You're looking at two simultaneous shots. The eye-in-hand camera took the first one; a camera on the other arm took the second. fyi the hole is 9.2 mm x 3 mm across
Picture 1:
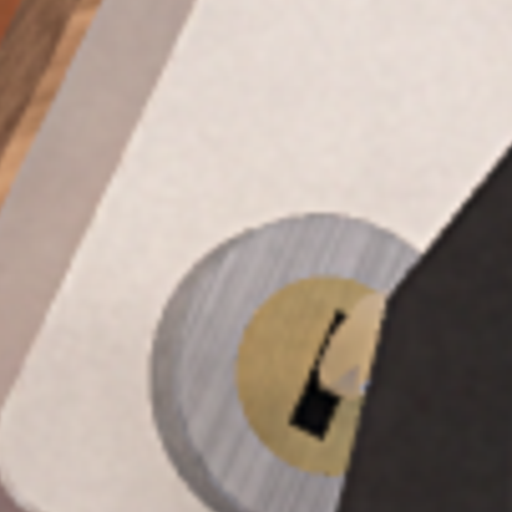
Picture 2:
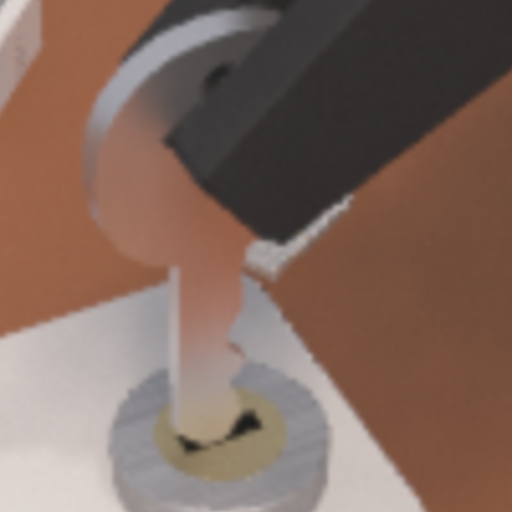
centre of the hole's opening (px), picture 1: [330, 375]
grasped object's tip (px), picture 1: [337, 360]
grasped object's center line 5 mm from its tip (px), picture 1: [363, 354]
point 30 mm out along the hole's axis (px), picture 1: [508, 337]
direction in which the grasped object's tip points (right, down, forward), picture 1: [-0.36, 0.15, 0.92]
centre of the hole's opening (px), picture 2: [220, 432]
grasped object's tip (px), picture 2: [210, 435]
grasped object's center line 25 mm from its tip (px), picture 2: [212, 255]
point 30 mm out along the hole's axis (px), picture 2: [223, 212]
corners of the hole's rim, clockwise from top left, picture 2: [175, 436], [252, 410], [264, 427], [187, 455]
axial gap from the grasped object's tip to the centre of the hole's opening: 0.2 mm
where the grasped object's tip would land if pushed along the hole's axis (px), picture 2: [210, 435]
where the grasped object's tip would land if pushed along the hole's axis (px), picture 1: [336, 360]
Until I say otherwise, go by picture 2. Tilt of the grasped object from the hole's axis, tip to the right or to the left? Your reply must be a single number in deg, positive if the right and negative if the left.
0
